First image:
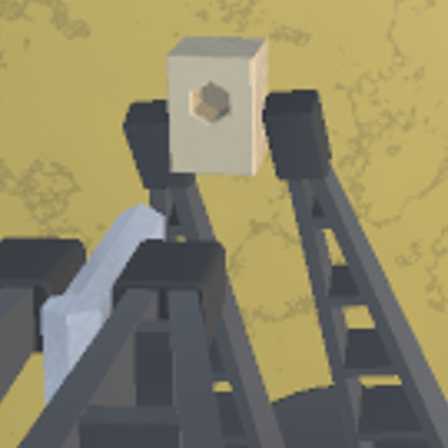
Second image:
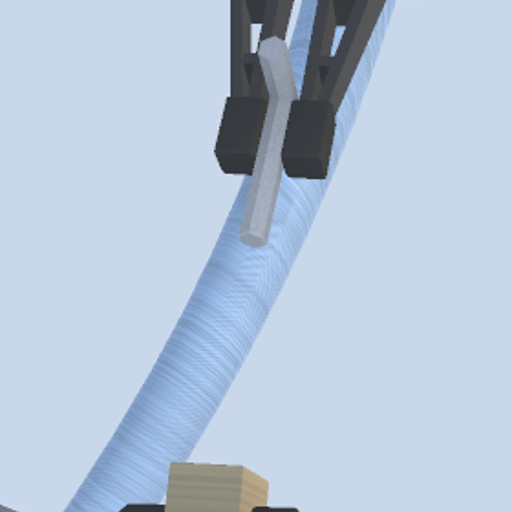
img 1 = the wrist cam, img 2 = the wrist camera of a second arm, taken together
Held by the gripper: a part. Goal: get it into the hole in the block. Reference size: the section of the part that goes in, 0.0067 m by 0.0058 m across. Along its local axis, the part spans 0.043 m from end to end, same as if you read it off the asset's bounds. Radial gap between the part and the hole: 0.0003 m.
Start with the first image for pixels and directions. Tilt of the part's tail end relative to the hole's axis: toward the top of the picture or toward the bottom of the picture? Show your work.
Tip at [142, 226]
30 mm back along its center line: [95, 303]
If it were straight, that would be at [74, 329]
The difference has a component of 25.5 px toward the top of the picture
At about 8.43 px/mm, that's 25.5 / 8.43 = 3.0 mm
Its tail end leans asin(3.0 / 30) = 6° that way, so its tip points toward the bottom of the picture
Answer: up
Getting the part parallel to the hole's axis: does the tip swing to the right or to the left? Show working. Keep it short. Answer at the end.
Tip at [142, 226]
30 mm back along its center line: [95, 303]
If it were straight, that would be at [74, 329]
The difference has a component of 21.7 px to the right
At about 9.14 px/mm, that's 21.7 / 9.14 = 2.4 mm
Its tail end leans asin(2.4 / 30) = 5° that way, so its tip points to the left
Answer: right
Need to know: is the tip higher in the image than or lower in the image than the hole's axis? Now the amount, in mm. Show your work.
Tip at [142, 226], hole at [210, 103]
Gap along the axis ≈ 53.2 mm
Pushed straight in, it lands at [216, 112]
Its miss has a component of 8.7 px toward the bottom of the picture
Scale that way ≈ 5.55 px/mm
Offset = 8.7 / 5.55 = 1.6 mm
Answer: lower, 1.6 mm
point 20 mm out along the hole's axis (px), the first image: [186, 138]
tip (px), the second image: [252, 241]
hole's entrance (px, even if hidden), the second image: [226, 473]
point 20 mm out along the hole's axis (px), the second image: [235, 384]
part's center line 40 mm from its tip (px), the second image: [285, 95]
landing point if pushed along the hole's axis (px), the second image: [228, 472]
